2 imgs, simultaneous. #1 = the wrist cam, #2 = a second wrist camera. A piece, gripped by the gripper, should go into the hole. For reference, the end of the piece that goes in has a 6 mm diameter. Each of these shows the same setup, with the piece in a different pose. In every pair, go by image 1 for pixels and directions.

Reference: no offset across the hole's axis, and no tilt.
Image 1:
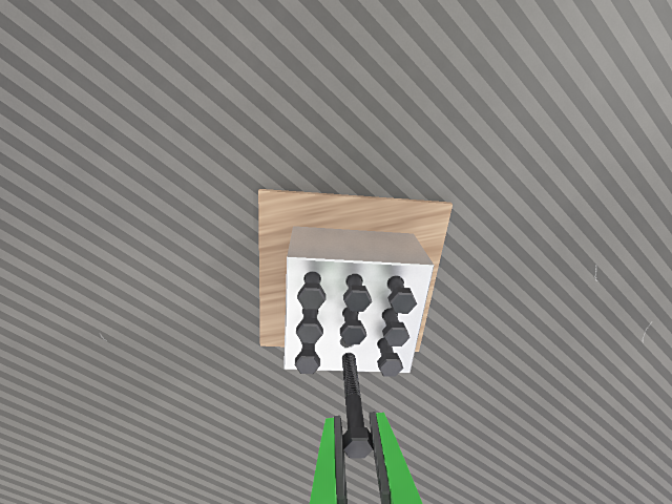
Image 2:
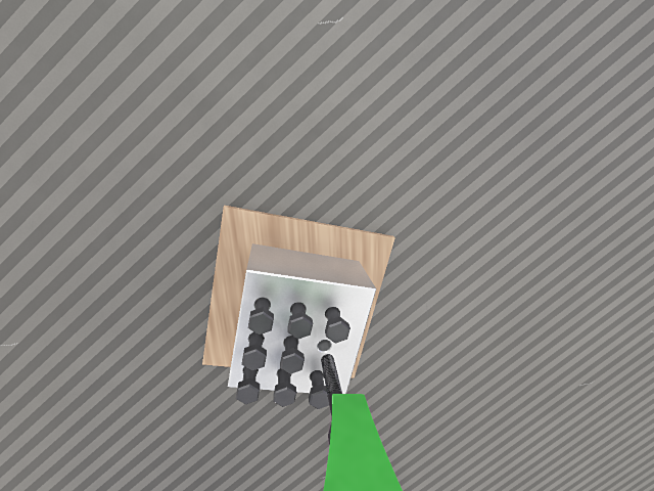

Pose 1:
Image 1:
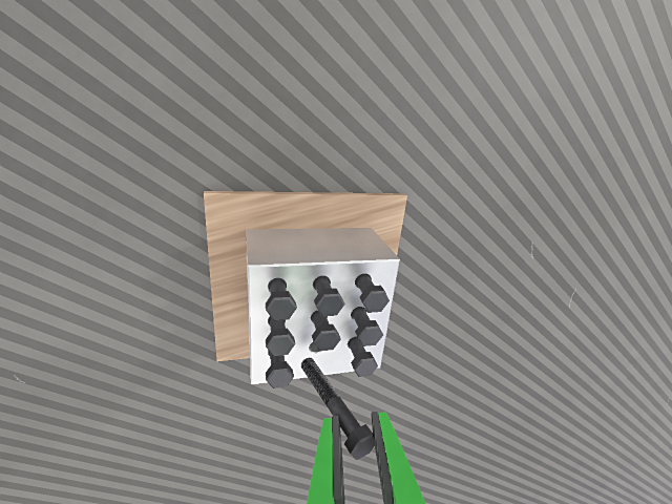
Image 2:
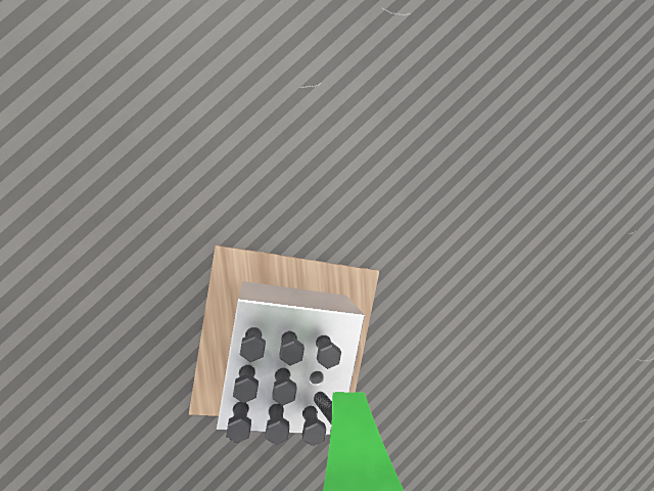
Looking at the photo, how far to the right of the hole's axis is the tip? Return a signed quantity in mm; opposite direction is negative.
-6
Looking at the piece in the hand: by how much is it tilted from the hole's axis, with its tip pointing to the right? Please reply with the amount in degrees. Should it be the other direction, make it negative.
-15.8
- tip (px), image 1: (306, 362)
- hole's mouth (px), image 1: (316, 347)

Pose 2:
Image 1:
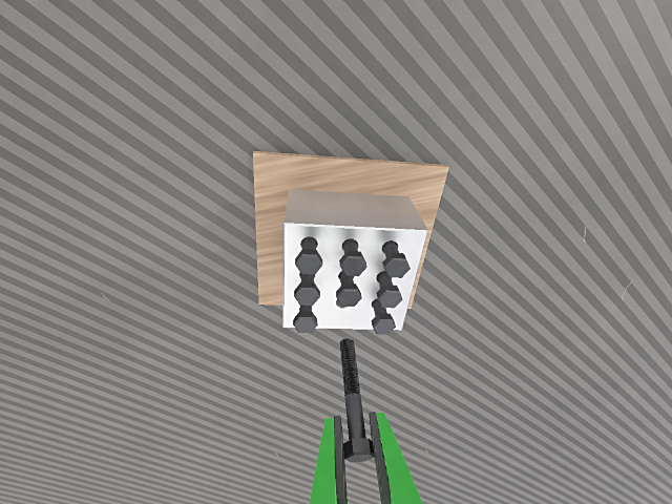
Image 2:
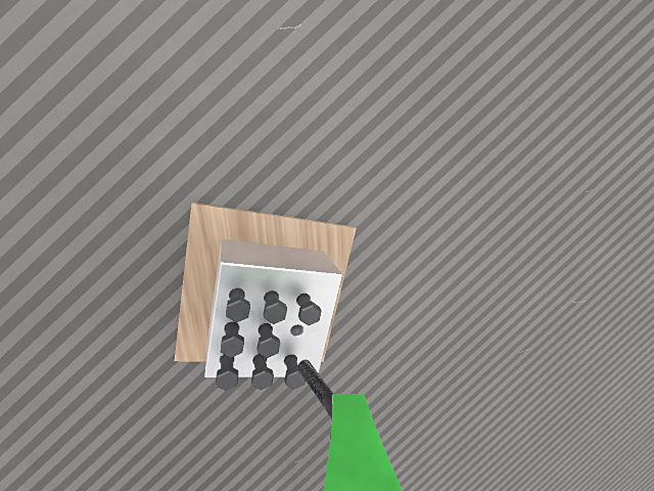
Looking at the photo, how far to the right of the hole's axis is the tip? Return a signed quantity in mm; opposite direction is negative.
0
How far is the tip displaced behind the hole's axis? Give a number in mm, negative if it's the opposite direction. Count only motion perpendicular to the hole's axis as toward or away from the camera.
-2
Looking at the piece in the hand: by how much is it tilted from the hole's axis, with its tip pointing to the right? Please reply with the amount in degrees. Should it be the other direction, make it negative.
-0.1
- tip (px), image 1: (346, 341)
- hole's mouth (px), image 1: (342, 303)

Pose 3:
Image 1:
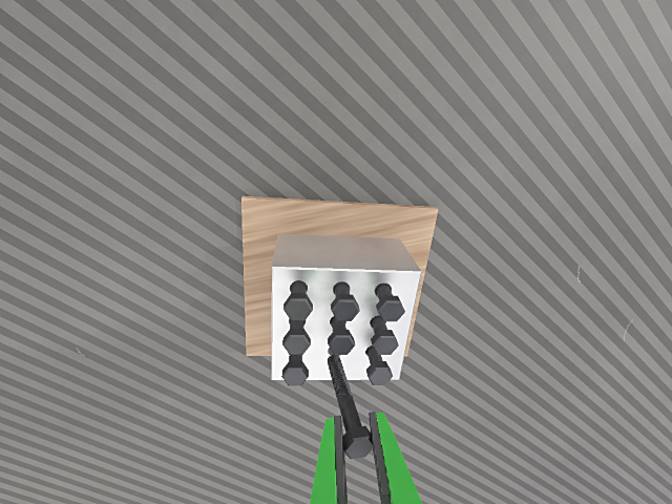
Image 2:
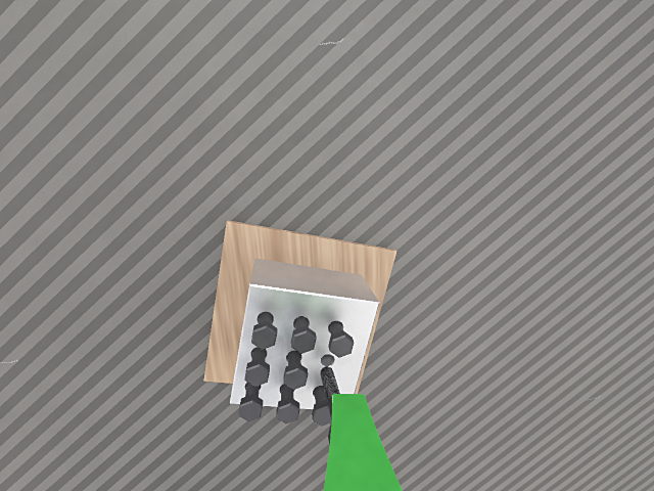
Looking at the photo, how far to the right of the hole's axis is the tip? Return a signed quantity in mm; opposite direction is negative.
-1
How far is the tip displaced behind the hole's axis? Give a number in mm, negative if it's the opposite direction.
-1
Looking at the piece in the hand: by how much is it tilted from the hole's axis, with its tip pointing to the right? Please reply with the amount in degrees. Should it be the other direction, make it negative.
-7.0
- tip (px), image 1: (333, 359)
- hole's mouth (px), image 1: (335, 351)
